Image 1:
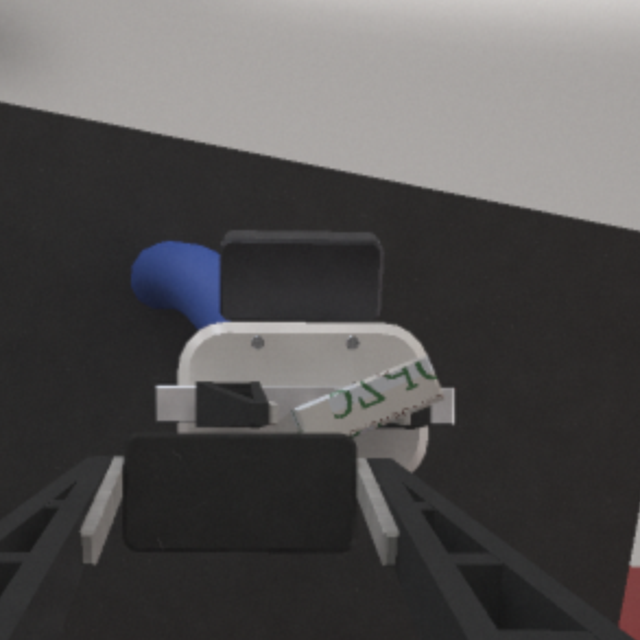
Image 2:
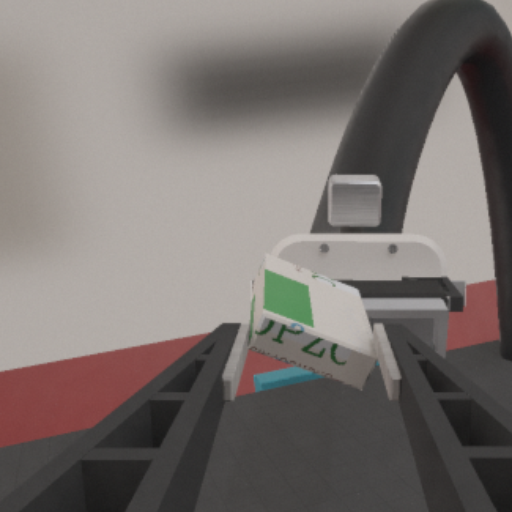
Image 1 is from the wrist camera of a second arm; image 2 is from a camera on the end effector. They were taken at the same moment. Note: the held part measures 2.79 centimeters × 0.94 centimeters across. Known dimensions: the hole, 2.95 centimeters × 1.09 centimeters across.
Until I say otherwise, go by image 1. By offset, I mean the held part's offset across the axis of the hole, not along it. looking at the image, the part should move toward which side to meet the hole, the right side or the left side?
the left side
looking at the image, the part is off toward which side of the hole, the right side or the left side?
the right side
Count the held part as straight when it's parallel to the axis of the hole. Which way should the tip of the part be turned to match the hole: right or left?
Left
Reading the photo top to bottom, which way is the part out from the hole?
Toward the top
